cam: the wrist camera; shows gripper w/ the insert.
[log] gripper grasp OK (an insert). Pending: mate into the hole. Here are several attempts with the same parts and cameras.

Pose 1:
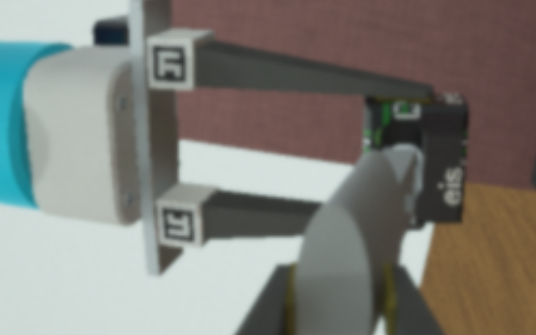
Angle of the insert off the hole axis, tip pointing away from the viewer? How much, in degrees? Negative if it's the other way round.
7
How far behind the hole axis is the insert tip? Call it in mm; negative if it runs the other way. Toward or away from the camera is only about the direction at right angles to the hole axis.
2
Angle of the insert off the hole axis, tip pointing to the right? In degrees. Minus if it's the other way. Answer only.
10

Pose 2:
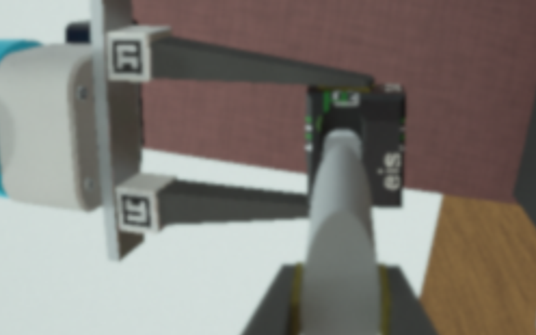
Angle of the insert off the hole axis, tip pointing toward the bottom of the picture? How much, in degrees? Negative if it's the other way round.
0
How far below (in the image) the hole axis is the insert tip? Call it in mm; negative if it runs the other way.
0
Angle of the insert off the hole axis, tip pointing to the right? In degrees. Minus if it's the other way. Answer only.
0
